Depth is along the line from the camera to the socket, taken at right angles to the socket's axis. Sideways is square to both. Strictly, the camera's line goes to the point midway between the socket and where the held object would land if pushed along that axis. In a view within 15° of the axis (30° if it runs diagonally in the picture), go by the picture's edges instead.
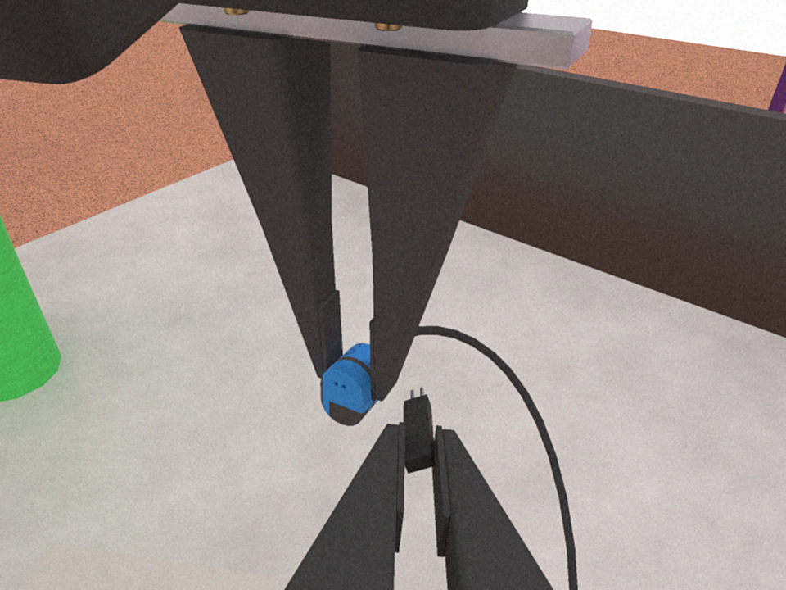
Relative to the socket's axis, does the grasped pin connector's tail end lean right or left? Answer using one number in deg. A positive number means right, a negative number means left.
+16
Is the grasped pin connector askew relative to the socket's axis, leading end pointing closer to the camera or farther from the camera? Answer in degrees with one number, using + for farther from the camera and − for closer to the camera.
+22
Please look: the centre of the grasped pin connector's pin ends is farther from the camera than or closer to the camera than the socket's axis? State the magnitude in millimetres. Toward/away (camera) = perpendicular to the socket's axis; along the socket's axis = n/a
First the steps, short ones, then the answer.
Leading end at [417, 390], socket at [339, 385]
Gap along the axis ≈ 3.4 mm
Pushed straight in, it lands at [422, 383]
Its miss has a component of 57.3 px closer to the camera
Scale that way ≈ 2.62 px/mm
Offset = 57.3 / 2.62 = 21.9 mm
Answer: 21.9 mm closer
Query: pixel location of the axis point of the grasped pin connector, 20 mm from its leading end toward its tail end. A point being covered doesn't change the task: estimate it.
[418, 432]
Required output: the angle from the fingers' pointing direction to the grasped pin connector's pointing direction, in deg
0
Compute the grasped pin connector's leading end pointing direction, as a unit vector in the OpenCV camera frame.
[0.03, -0.33, 0.95]
